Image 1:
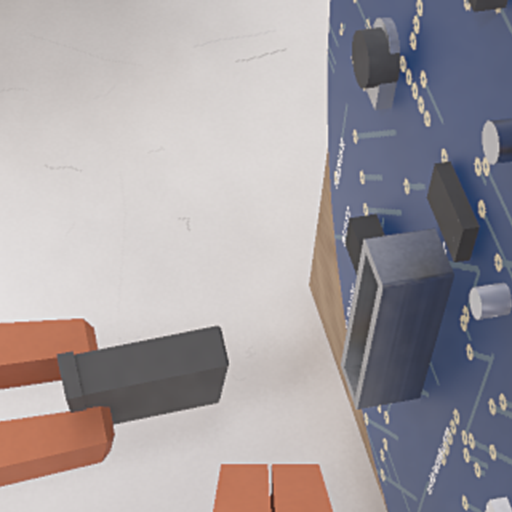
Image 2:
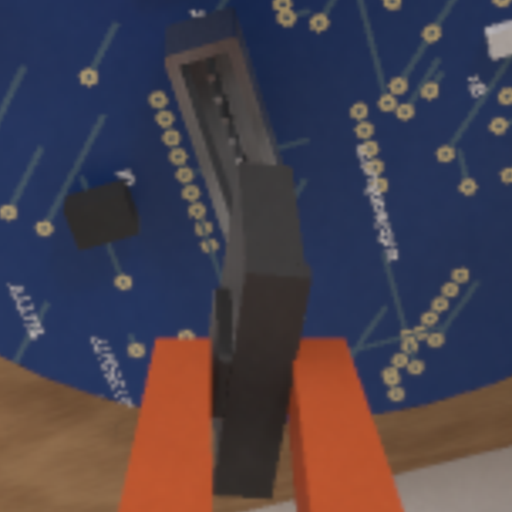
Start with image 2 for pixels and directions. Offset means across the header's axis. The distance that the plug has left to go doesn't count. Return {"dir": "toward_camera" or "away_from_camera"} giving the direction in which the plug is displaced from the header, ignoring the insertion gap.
{"dir": "away_from_camera"}

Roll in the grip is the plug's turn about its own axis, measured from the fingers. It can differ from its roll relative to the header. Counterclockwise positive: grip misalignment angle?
-6°

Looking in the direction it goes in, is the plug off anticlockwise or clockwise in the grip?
clockwise

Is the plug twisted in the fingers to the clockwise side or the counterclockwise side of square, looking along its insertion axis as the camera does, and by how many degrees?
the clockwise side, 6 degrees

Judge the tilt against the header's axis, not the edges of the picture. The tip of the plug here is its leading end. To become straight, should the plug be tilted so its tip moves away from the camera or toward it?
It should be tilted so its tip moves away from the camera.

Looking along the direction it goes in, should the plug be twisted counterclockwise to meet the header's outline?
Yes.

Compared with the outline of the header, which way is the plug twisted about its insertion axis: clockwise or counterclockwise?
It's twisted clockwise.
